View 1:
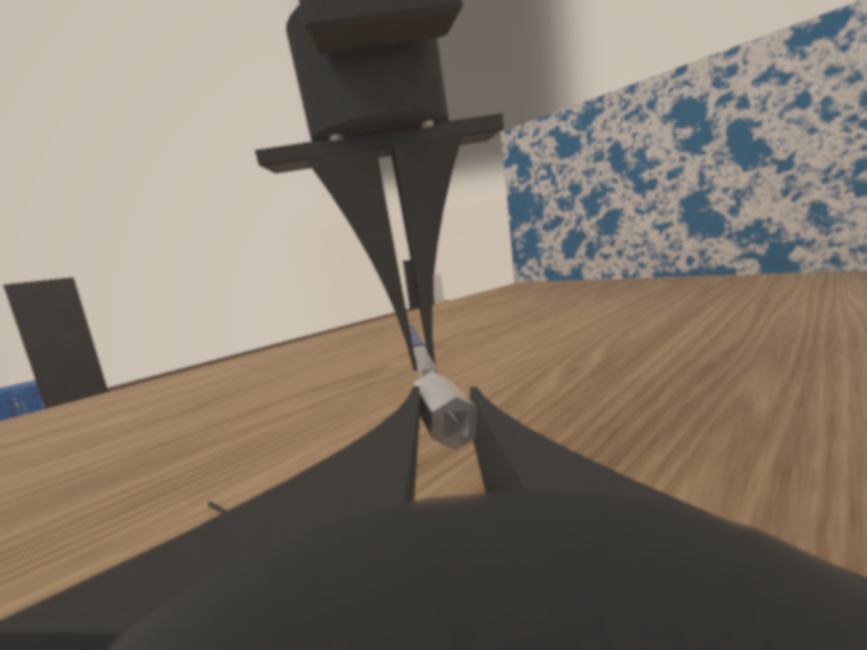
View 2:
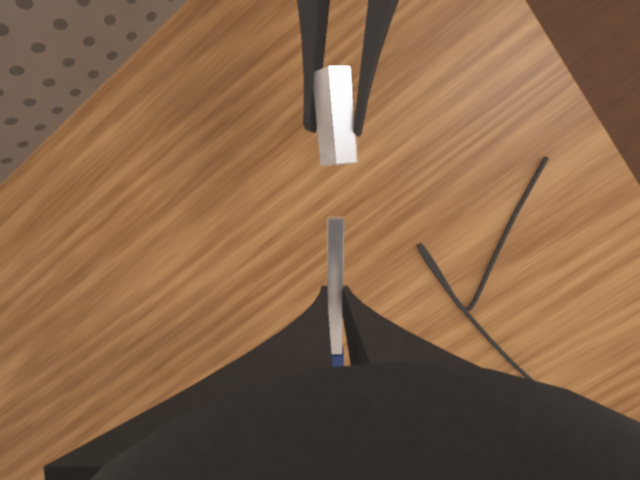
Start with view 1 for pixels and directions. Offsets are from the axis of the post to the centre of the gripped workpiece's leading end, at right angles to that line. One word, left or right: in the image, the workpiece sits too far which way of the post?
left
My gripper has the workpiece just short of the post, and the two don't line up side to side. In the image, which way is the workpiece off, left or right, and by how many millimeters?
Left, 1.2 mm
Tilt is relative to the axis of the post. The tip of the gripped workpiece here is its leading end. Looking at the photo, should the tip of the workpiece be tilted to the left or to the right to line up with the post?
To the right.
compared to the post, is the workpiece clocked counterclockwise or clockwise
clockwise
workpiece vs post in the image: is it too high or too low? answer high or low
low
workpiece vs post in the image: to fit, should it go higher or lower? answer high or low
high
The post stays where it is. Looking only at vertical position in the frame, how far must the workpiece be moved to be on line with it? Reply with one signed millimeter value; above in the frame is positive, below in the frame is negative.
+0.9 mm
